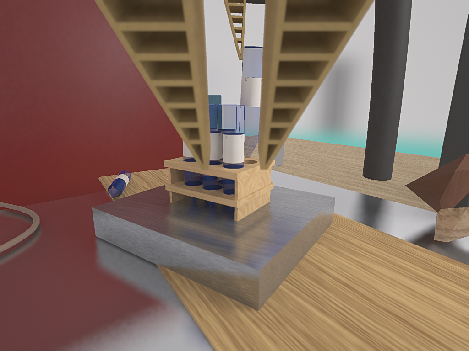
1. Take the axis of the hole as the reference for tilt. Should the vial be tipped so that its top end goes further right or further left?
left
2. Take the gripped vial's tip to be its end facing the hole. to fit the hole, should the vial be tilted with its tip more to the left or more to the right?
right
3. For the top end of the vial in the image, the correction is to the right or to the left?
left
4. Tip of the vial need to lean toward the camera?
Yes
